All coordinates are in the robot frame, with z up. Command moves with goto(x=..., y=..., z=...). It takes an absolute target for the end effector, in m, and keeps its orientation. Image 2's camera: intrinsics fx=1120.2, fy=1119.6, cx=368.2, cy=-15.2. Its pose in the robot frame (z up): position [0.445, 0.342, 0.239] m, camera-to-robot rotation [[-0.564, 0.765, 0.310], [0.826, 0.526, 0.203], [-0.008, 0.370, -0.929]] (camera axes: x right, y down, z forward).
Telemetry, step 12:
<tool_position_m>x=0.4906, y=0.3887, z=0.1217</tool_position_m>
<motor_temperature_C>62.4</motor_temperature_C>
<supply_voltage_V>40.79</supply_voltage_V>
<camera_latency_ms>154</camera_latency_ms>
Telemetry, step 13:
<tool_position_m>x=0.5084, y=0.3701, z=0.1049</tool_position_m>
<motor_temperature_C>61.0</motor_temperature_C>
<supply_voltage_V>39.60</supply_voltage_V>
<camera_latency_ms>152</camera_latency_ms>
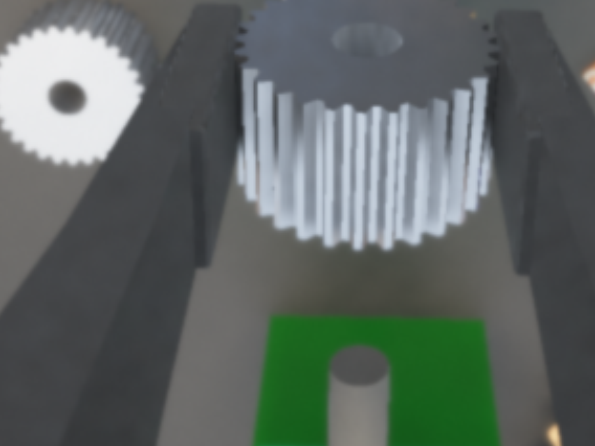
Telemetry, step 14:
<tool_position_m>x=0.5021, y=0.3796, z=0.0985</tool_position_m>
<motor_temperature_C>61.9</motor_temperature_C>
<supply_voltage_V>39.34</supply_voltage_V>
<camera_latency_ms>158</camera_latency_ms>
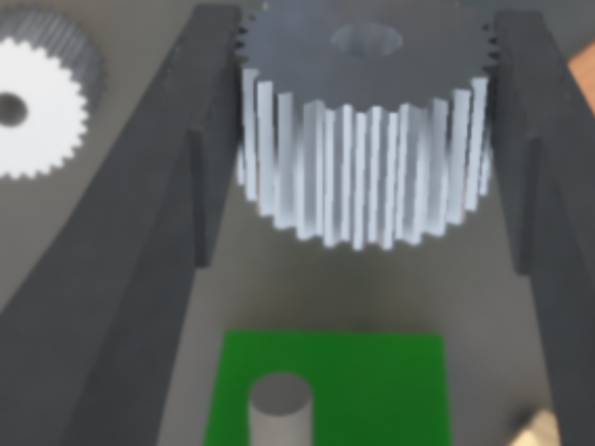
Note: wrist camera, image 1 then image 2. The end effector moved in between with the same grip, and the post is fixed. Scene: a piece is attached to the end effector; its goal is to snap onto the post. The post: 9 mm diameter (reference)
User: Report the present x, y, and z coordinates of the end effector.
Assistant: x=0.5021, y=0.3796, z=0.0985
